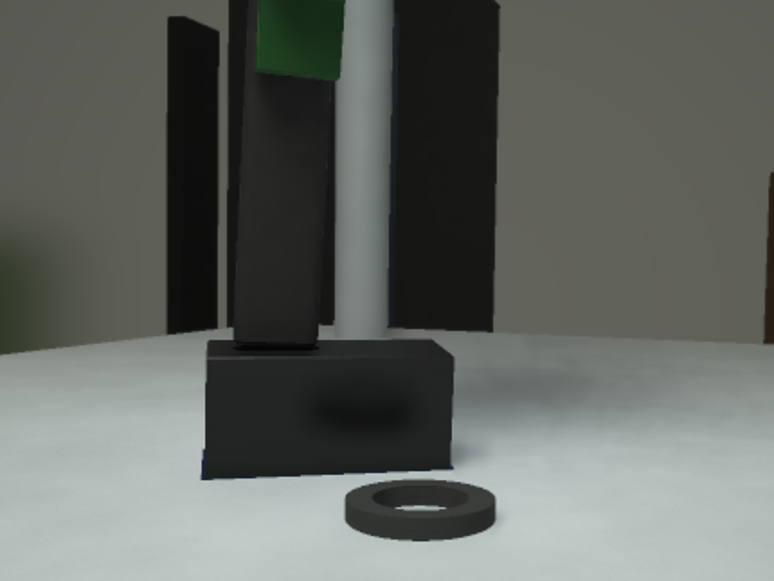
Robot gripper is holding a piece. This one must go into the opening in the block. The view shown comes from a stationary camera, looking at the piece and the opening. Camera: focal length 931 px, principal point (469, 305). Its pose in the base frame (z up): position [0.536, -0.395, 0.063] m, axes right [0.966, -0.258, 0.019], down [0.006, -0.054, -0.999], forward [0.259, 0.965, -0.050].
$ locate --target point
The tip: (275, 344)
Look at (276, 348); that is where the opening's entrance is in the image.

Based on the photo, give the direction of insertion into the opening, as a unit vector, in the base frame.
[0.00, 0.08, -1.00]

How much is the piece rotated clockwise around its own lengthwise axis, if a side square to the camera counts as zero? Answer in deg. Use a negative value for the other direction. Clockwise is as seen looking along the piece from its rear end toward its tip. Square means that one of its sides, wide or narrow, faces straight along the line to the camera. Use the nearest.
-4

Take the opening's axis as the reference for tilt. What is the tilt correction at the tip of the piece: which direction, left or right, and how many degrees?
Right, 2°

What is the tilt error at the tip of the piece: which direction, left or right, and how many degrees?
Left, 2°

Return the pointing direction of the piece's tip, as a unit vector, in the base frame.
[-0.04, 0.03, -1.00]

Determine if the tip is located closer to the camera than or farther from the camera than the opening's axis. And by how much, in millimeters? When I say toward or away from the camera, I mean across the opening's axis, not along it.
Hard to tell from this view: probably between 2.0 mm closer and 11.0 mm farther. I'd look again from closer, or from another side.

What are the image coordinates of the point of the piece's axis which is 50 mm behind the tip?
(284, 174)

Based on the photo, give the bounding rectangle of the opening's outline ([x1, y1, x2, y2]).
[233, 345, 319, 351]

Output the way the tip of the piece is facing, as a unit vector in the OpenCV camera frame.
[-0.06, 1.00, 0.07]

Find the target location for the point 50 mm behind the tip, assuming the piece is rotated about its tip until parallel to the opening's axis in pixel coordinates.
(277, 173)

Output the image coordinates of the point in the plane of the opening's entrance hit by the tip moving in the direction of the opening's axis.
(275, 346)
